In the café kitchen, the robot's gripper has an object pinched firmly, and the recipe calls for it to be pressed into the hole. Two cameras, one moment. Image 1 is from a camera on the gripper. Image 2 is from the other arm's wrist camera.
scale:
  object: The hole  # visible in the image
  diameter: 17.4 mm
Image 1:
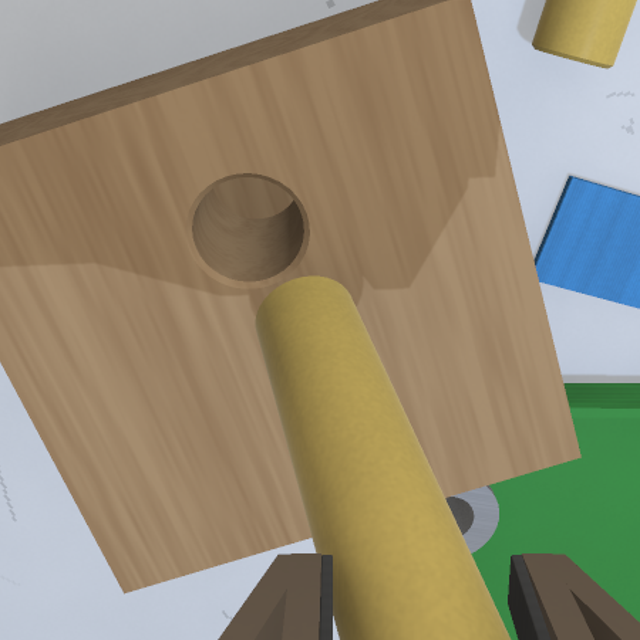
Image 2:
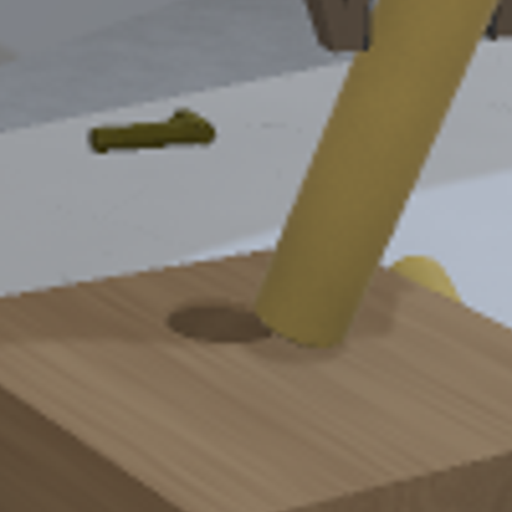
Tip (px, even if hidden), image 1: (304, 314)
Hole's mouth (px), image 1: (248, 232)
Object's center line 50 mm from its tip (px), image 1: (416, 621)
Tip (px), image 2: (298, 322)
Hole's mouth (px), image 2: (219, 320)
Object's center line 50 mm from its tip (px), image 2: (426, 25)
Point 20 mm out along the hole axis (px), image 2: (230, 199)
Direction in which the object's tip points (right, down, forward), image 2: [-0.32, 0.73, 0.60]
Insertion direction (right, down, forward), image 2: [-0.06, 0.86, 0.51]
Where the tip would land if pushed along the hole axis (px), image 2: (296, 346)
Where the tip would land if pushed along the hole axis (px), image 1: (303, 303)
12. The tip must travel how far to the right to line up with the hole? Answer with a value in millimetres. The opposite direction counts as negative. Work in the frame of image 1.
-9.1
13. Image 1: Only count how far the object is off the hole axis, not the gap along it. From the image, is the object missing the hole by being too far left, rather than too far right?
No
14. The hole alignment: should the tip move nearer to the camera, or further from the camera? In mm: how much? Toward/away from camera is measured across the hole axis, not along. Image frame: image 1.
Nearer, 11.7 mm
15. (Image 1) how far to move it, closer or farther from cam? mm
closer, 11.7 mm
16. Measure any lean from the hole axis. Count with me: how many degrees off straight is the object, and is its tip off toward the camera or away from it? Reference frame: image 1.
12 degrees, toward the camera.
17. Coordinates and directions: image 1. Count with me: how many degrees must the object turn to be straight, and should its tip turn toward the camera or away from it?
12 degrees, away from the camera.
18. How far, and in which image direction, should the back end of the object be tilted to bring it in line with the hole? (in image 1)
12° to the left
